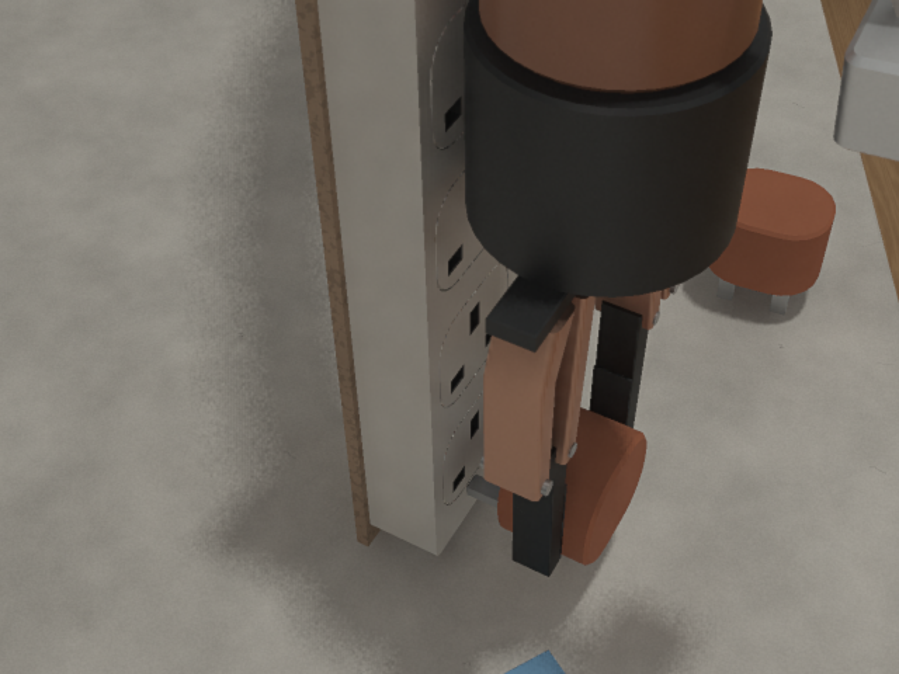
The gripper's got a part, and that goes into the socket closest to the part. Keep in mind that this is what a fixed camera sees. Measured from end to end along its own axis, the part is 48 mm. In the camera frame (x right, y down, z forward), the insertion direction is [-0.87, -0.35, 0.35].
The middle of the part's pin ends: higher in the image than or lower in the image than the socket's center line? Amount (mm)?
0.1 mm higher

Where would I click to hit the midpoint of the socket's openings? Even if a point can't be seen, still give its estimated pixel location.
(474, 438)

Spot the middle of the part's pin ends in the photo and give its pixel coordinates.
(486, 443)

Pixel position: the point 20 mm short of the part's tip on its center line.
(539, 466)

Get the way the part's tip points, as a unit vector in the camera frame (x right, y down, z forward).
[-0.87, -0.35, 0.35]

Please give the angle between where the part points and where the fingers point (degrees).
90

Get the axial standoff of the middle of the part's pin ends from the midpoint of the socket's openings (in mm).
4.4

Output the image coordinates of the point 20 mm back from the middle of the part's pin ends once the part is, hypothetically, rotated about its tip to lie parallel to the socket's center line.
(539, 466)

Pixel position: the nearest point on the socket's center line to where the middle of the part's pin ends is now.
(486, 443)

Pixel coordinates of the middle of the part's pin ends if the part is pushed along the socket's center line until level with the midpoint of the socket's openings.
(474, 438)

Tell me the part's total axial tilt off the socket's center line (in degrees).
0
